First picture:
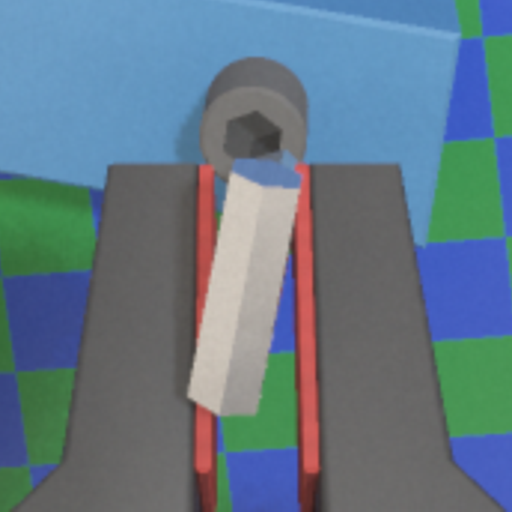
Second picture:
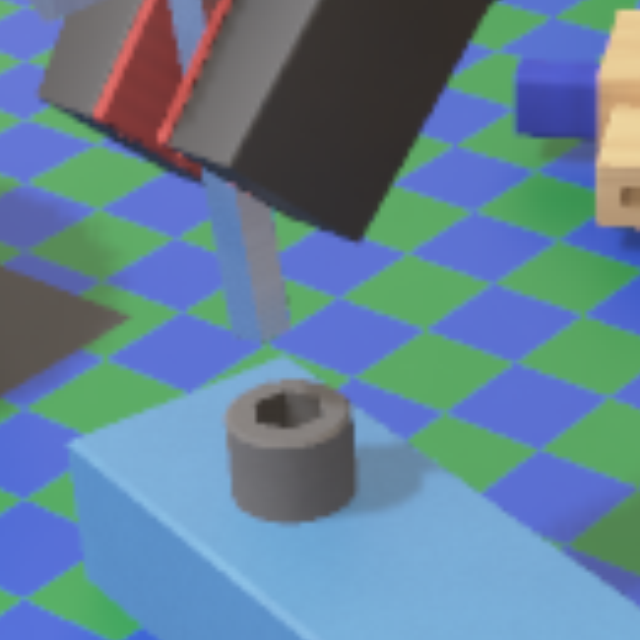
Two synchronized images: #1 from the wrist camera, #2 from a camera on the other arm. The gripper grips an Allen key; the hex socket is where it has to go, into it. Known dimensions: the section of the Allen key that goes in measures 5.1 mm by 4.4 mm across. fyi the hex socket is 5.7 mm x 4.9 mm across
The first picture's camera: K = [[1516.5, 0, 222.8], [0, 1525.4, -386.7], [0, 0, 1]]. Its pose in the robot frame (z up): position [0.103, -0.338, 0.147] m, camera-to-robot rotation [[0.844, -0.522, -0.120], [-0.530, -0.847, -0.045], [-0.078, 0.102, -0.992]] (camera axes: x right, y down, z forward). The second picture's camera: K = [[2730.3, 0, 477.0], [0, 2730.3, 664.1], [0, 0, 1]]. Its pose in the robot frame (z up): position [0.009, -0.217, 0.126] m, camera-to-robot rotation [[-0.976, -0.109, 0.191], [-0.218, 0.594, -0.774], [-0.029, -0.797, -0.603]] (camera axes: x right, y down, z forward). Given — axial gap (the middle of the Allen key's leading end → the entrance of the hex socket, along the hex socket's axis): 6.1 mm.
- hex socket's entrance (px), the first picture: (252, 140)
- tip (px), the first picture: (279, 177)
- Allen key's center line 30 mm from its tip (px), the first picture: (238, 332)
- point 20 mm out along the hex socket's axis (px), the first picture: (237, 258)
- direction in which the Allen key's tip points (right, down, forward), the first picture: [0.13, 0.03, 0.99]
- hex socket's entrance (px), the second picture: (288, 409)
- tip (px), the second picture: (261, 325)
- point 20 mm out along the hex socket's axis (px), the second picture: (268, 170)
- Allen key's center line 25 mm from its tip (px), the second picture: (209, 34)
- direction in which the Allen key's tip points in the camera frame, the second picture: [0.09, 0.71, 0.70]
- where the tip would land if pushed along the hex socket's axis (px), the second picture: (267, 396)
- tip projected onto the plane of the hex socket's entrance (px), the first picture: (282, 144)
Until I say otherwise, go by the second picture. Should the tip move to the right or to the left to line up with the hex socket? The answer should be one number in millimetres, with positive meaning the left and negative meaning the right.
-1
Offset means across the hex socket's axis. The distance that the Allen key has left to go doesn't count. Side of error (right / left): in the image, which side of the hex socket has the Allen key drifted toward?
Left
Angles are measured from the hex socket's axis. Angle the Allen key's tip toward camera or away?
toward
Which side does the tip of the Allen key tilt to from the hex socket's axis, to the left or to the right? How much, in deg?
right, 4°
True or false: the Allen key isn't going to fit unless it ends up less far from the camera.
True
